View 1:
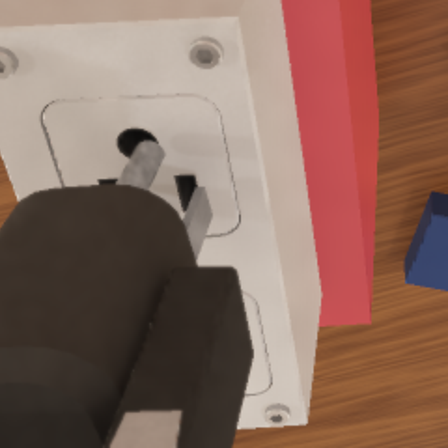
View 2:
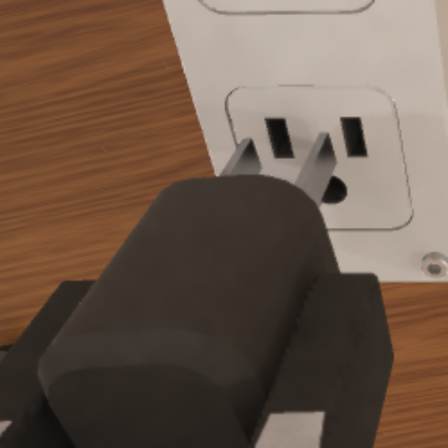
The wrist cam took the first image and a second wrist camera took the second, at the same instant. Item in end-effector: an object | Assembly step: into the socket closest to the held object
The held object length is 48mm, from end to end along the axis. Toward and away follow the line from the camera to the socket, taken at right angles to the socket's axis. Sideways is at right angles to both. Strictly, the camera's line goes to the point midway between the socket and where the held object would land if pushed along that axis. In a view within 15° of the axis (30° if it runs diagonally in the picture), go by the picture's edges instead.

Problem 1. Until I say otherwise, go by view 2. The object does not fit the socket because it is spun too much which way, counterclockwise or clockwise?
counterclockwise
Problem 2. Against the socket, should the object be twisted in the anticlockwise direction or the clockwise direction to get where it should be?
clockwise
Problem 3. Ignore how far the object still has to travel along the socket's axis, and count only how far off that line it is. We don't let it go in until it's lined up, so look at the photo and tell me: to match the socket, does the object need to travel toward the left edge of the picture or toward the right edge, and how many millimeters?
Toward the right edge, 2.5 mm
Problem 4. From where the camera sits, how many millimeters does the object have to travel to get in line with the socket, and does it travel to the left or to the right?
2.5 mm, to the right
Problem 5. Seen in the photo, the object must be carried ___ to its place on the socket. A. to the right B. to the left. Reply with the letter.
A
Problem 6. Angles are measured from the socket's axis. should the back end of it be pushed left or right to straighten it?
left
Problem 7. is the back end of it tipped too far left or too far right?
right
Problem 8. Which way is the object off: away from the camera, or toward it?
away
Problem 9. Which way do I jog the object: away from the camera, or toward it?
toward
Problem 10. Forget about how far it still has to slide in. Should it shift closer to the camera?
Yes
